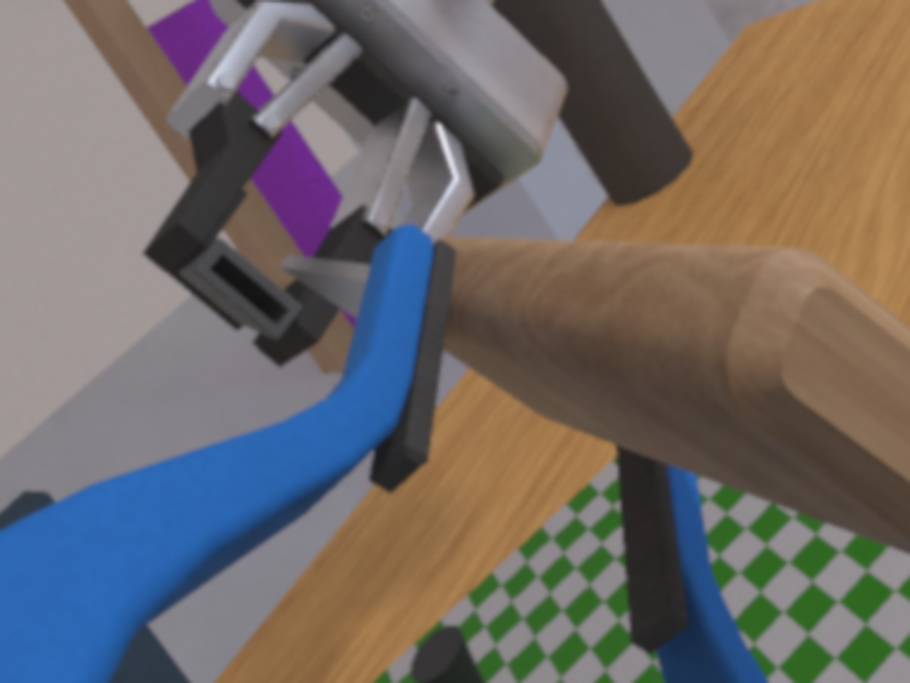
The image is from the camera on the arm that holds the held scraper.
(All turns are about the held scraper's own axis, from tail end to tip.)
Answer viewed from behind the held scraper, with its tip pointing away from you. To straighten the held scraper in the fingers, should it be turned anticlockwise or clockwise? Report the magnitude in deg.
0.0°
